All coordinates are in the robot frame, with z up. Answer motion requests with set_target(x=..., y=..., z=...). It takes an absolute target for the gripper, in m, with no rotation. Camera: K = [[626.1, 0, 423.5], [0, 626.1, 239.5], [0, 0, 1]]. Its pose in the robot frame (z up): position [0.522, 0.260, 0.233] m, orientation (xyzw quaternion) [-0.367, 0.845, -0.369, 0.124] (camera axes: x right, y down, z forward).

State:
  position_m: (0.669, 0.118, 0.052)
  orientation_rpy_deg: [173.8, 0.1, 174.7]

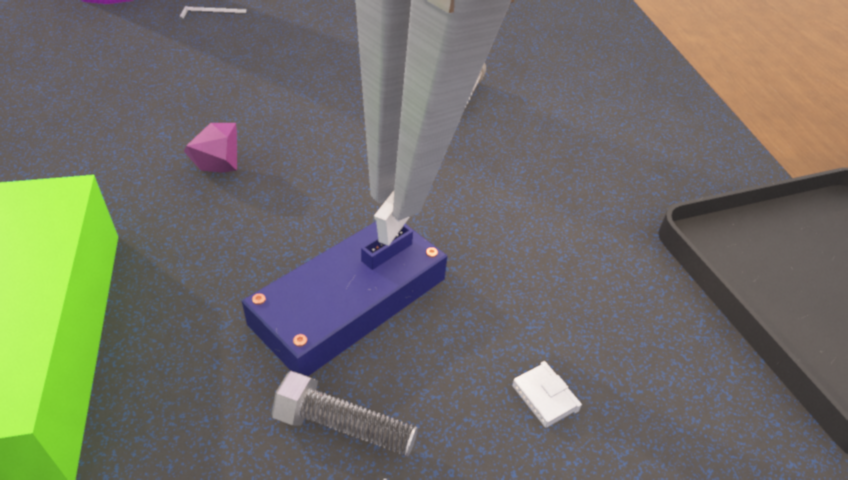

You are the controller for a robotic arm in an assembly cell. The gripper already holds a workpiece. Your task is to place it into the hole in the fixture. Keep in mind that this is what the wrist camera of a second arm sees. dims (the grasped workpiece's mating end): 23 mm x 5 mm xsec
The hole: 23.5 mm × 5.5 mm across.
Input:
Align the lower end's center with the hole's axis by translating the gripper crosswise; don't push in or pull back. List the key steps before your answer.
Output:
Now at (0.669, 0.118, 0.052)
Move by (0.006, 0.000, 0.000)
x: 0.669 + 0.006 = 0.675
y: 0.118 + 0.000 = 0.118
z: 0.052 + 0.000 = 0.052
=> set_target(x=0.675, y=0.118, z=0.052)
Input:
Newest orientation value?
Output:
[173.8, 0.1, 174.7]
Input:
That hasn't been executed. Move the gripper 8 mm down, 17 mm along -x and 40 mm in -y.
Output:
set_target(x=0.652, y=0.078, z=0.044)
